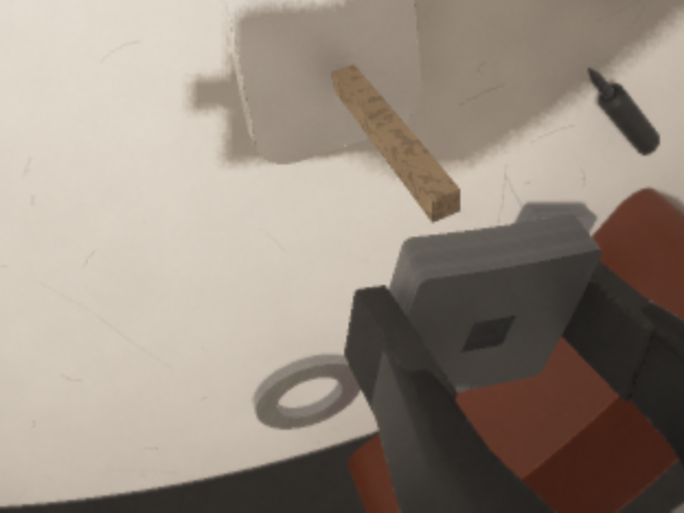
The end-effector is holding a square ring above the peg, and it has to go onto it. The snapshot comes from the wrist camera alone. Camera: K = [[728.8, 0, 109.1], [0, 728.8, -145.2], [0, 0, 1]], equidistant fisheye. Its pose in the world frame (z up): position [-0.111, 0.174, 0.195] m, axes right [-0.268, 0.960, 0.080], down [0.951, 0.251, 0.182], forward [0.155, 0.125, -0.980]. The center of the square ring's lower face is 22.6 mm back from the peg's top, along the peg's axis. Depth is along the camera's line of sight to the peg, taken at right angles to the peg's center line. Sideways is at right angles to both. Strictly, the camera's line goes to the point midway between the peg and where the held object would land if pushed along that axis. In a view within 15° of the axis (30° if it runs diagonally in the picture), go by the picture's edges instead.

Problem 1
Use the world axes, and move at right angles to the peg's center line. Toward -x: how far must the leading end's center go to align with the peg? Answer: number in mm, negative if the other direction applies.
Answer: 4

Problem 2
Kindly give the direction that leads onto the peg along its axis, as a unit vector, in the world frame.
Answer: [0.00, 0.00, -1.00]

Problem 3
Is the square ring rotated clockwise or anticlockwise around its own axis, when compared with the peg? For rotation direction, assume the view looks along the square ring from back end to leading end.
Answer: clockwise

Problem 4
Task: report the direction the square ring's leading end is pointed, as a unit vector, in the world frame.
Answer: [-0.08, 0.12, -0.99]

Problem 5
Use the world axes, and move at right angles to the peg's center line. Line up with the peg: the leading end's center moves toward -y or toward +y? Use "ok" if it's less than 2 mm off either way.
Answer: +y

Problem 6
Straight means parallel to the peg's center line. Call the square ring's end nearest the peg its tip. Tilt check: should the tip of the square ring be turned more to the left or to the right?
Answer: left
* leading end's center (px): (470, 294)
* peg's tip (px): (447, 207)
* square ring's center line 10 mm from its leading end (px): (488, 333)
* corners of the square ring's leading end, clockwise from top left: (403, 236), (578, 211), (522, 337), (362, 362)
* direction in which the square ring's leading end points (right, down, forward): [0.06, -0.22, 0.97]
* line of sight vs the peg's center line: 49.3 degrees
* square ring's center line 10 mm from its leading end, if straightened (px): (496, 330)
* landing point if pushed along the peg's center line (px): (419, 222)
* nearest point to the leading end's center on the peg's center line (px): (501, 276)
